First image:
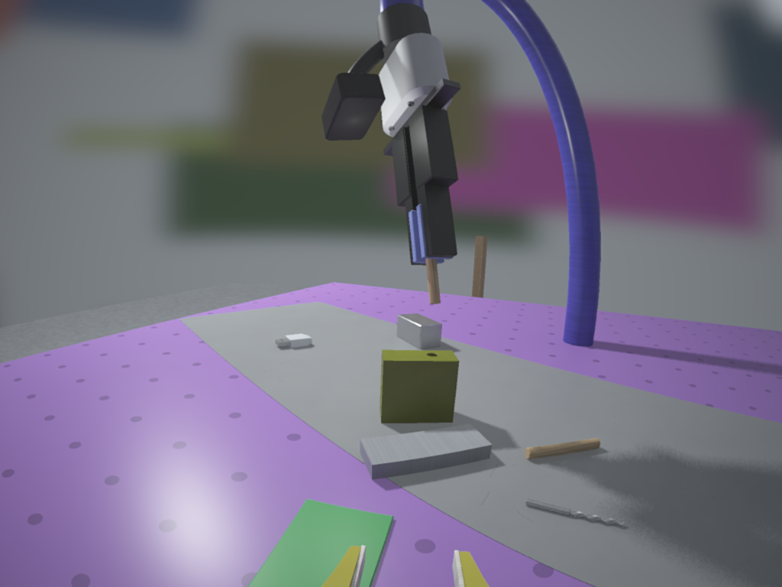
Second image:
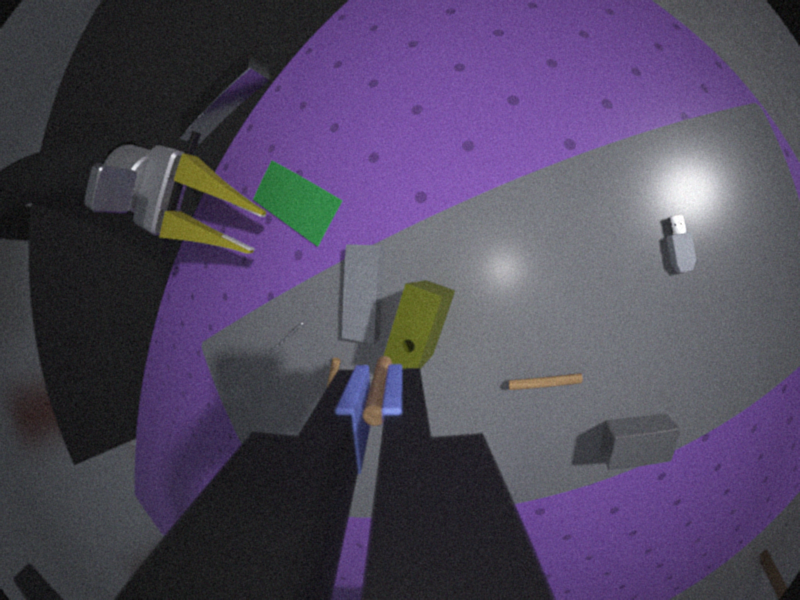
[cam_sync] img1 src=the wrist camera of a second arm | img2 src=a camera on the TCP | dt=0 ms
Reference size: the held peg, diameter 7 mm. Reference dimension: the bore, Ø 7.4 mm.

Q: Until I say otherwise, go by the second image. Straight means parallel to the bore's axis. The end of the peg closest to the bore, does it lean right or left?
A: It leans left.
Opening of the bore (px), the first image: [432, 354]
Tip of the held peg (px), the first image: [435, 303]
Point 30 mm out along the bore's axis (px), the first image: [435, 310]
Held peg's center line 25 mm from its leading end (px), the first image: [431, 265]
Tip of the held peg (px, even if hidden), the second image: [384, 363]
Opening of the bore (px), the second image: [408, 346]
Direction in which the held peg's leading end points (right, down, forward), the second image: [0.03, -0.14, 0.99]
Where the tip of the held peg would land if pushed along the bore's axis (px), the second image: [407, 345]
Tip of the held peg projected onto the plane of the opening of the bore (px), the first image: [431, 354]
